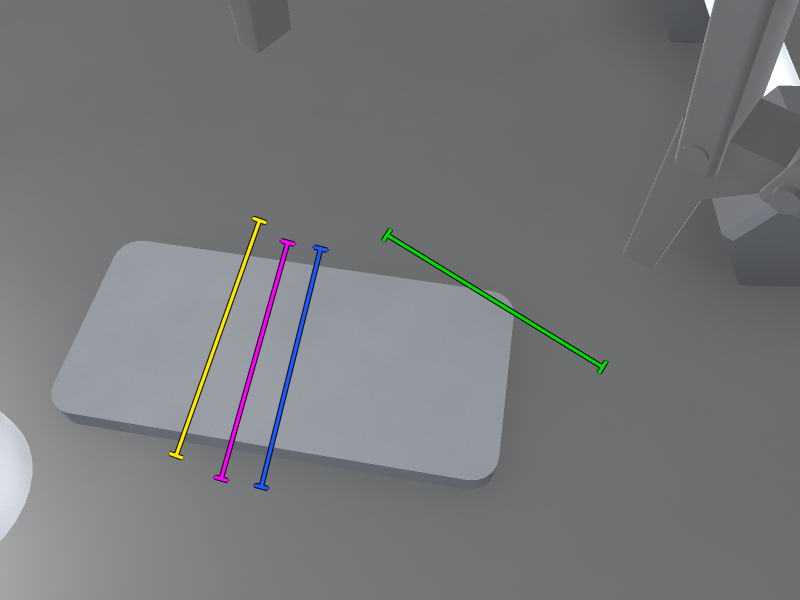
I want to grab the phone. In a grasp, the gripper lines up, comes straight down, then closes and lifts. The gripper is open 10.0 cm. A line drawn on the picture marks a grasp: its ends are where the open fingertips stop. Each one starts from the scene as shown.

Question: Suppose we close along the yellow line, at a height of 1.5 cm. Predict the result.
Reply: The fingers miss it, and close on air.

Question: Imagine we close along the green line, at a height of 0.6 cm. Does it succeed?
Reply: No
